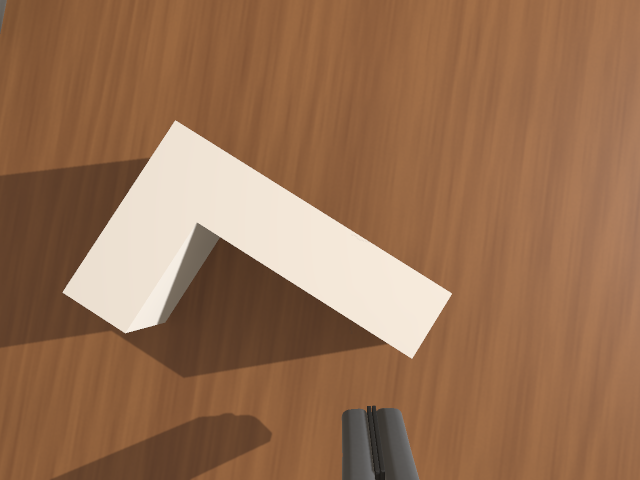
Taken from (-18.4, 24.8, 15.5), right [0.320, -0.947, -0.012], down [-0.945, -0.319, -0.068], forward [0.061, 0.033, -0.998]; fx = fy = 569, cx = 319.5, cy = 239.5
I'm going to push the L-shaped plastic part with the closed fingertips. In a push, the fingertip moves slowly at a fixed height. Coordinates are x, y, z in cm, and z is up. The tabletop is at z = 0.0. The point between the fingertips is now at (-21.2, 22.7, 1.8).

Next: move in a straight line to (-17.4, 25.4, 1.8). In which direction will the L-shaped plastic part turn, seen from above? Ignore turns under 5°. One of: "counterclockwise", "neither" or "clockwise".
counterclockwise
